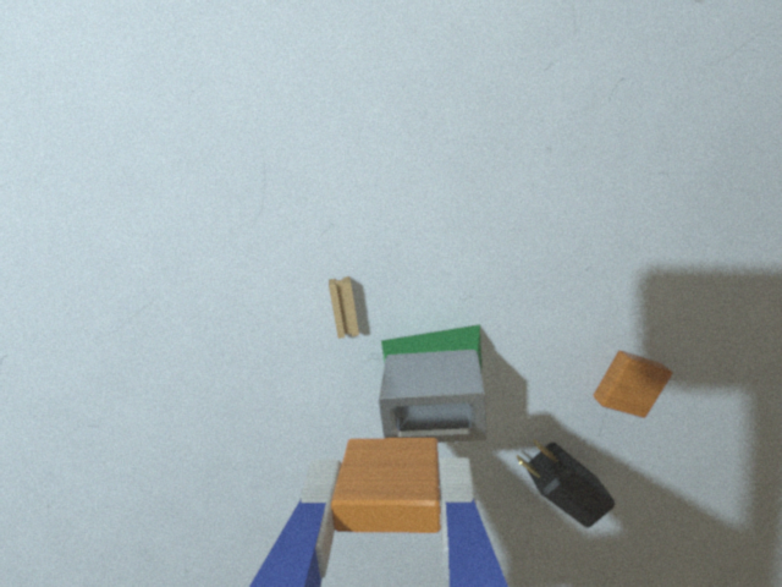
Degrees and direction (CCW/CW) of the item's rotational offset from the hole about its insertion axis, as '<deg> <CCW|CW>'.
3 CW
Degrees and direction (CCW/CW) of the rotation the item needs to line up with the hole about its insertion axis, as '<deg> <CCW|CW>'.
3 CCW
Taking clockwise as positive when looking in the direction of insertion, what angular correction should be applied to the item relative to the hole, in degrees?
-3°
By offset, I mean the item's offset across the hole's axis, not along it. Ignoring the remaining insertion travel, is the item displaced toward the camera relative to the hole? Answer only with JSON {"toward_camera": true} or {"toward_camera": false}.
{"toward_camera": true}
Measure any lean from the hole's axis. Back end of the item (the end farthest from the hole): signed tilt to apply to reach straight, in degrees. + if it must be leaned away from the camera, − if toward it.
4°
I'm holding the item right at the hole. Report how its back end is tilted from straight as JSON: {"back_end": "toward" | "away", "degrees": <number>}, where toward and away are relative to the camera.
{"back_end": "toward", "degrees": 4}
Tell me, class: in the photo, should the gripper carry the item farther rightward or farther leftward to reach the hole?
It should carry it farther rightward.
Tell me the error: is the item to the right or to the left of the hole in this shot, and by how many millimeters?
To the left, 14.0 millimeters
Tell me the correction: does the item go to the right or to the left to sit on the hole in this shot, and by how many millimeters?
To the right, 14.0 millimeters
